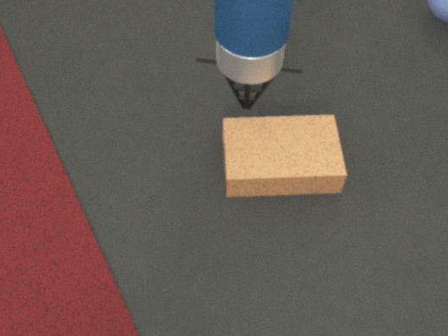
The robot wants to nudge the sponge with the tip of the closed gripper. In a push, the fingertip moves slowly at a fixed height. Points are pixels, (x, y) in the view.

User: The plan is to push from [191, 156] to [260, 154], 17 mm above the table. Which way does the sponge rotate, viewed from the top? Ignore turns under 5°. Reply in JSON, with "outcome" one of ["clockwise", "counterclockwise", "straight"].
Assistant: {"outcome": "straight"}
